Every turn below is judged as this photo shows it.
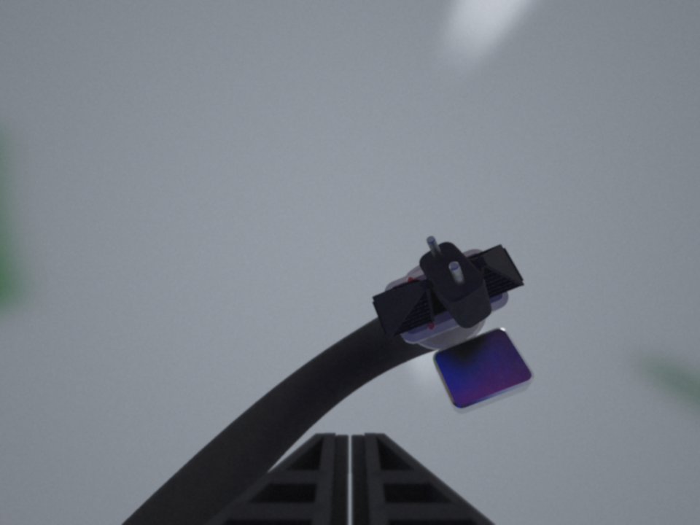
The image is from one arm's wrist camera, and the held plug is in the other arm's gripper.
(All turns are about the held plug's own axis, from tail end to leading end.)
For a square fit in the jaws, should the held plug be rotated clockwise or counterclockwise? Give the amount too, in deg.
8.8° clockwise
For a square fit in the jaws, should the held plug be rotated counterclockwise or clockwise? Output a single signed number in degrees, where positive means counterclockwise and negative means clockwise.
-8.8
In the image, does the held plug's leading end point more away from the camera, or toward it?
Toward
